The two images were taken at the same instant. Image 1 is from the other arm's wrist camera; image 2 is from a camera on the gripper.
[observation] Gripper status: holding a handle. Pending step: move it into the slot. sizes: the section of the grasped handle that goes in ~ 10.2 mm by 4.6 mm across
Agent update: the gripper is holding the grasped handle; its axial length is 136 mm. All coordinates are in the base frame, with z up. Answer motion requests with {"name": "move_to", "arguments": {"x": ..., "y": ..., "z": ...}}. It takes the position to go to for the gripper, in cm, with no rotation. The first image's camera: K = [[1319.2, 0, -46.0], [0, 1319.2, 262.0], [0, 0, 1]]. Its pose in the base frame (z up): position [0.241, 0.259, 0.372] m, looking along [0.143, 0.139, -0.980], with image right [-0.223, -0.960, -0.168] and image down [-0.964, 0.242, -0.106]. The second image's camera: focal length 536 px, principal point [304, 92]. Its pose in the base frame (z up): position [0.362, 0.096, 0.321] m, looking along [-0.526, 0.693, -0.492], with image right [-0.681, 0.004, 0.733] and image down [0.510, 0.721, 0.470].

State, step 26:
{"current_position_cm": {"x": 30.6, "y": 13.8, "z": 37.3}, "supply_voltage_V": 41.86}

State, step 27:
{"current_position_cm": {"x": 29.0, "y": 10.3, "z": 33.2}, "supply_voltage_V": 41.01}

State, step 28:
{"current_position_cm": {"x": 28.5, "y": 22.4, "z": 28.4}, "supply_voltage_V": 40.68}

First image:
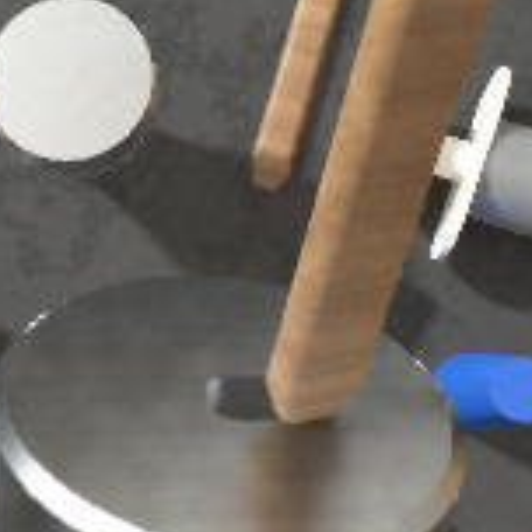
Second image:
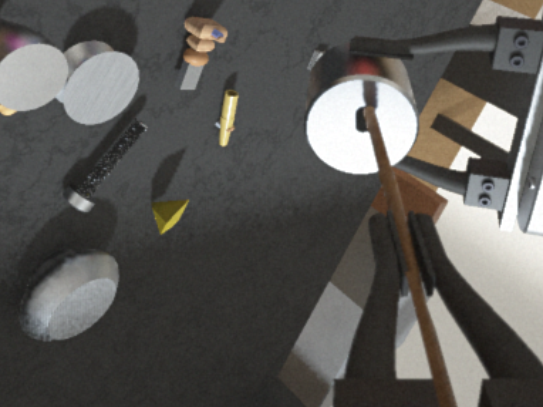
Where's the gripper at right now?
{"x": 28.5, "y": 22.4, "z": 28.4}

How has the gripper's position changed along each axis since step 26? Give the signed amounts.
{"x": -2.1, "y": 8.6, "z": -8.9}
